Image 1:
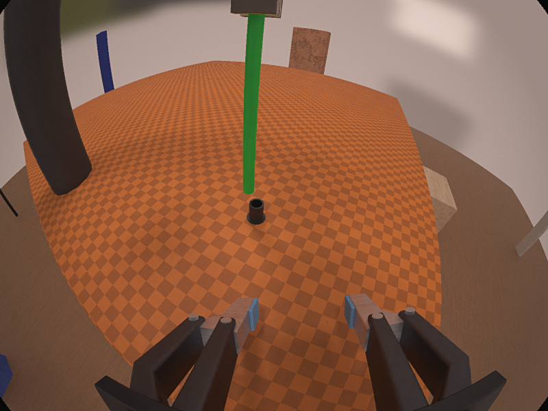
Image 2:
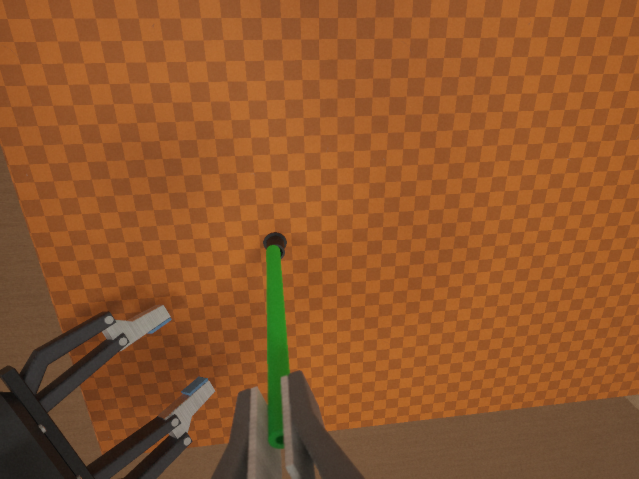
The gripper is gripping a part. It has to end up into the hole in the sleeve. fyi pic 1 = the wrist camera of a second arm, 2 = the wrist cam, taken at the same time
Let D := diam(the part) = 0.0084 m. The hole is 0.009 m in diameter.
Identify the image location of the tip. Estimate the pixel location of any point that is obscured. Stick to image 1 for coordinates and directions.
(248, 190)
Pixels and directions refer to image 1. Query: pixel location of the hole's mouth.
(256, 203)
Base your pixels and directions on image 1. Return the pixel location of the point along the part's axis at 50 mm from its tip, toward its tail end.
(249, 129)
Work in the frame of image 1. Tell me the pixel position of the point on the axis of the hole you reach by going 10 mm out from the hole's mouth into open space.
(257, 194)
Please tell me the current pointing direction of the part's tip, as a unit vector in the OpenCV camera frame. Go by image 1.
[-0.09, 0.70, 0.71]
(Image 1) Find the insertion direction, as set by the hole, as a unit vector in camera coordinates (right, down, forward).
[-0.09, 0.70, 0.71]
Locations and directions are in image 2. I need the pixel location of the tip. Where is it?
(272, 251)
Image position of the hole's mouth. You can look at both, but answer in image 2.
(275, 253)
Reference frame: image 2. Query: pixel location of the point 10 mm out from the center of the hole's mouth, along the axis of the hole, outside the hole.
(275, 260)
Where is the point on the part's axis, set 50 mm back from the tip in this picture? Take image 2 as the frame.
(274, 295)
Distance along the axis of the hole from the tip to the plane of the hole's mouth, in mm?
11 mm
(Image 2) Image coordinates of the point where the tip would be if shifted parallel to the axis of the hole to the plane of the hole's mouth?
(272, 244)
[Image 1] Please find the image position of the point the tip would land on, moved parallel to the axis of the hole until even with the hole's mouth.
(248, 201)
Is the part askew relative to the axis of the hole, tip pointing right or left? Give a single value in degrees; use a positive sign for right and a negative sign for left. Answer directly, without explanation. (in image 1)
0.0
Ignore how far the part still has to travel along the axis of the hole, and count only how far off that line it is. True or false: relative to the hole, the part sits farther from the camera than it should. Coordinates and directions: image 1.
True
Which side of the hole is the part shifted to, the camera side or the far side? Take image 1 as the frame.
The far side, 2 mm.
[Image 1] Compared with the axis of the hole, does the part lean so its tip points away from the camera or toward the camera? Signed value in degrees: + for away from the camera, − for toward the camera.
0.0
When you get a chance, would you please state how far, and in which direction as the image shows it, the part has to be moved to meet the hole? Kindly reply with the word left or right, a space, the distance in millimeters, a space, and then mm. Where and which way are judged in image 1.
right 6 mm
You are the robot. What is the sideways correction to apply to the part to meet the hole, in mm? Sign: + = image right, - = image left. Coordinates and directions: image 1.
+6 mm
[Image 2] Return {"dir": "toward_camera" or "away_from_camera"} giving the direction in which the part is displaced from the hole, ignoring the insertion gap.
{"dir": "toward_camera"}
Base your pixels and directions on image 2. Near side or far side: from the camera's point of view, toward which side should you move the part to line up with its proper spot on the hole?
Far side
